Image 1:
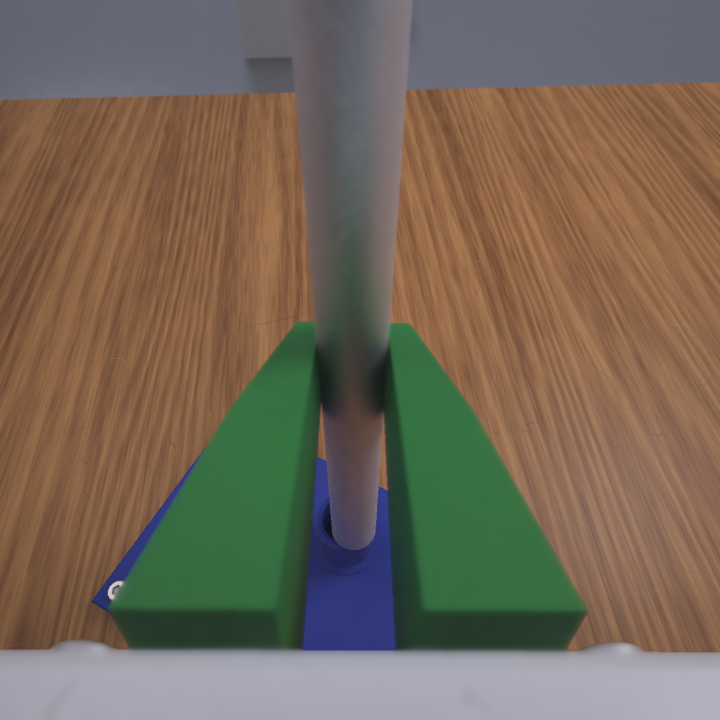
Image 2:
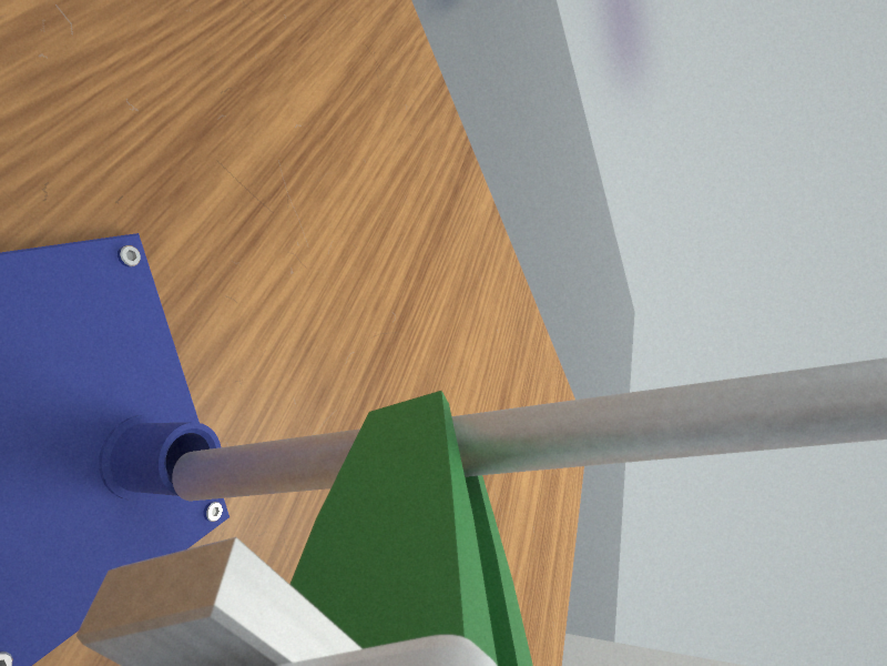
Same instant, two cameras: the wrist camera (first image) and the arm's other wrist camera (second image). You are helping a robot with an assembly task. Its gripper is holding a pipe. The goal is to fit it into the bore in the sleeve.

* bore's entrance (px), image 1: [345, 517]
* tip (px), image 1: [353, 528]
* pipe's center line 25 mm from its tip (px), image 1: [353, 481]
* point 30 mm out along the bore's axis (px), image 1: [344, 475]
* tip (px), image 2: [192, 476]
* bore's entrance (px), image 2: [191, 458]
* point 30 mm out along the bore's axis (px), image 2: [284, 462]
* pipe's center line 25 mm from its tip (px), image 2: [275, 466]
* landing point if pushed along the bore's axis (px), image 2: [190, 475]
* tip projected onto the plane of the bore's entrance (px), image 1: [353, 529]

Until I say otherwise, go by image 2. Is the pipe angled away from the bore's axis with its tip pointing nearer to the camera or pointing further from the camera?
nearer

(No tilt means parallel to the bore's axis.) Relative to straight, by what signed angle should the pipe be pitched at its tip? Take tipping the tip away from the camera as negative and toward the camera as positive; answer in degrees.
-3.5°

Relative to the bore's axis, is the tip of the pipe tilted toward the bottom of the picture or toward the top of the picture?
down

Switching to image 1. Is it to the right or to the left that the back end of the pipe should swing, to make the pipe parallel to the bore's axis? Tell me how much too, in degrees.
0.8° right

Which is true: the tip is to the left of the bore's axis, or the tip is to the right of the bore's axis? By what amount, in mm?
2.4 mm right

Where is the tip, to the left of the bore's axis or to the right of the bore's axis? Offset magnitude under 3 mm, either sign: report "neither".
neither
